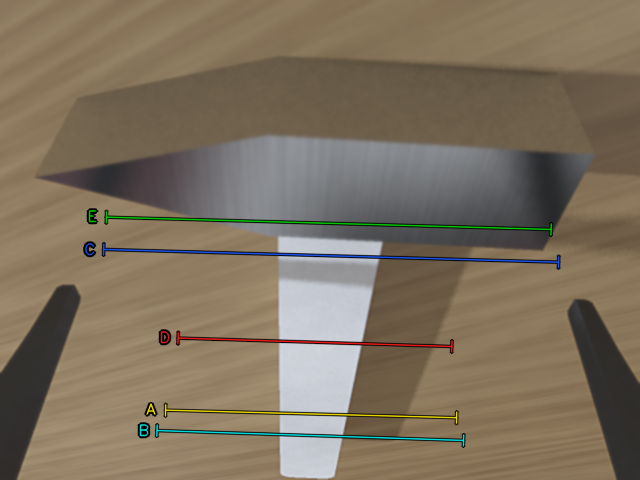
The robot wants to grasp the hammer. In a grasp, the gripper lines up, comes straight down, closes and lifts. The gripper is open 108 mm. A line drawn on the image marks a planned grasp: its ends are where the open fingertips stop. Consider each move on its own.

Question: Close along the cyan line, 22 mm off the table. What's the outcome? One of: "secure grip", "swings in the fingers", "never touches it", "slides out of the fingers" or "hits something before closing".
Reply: never touches it

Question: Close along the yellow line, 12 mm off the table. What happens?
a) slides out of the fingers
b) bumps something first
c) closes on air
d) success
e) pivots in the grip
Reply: e
